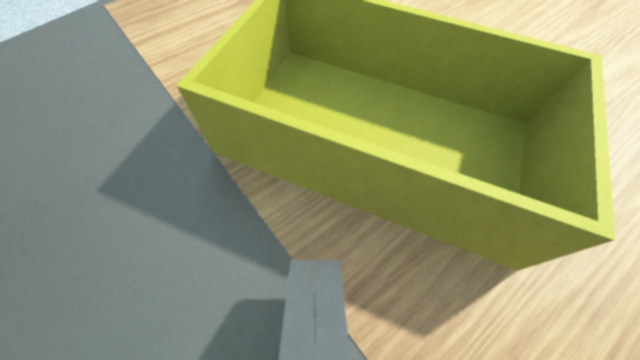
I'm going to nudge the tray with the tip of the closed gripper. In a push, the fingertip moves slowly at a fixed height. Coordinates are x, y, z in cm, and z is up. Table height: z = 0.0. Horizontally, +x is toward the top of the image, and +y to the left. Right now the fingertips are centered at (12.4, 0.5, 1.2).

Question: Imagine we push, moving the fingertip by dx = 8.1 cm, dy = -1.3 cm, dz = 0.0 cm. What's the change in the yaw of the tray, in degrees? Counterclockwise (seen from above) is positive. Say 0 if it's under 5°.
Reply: -23

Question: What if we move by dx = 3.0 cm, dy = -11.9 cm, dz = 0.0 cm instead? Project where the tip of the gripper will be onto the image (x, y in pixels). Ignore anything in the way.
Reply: (606, 201)

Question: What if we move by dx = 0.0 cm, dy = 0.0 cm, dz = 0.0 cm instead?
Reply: (314, 277)
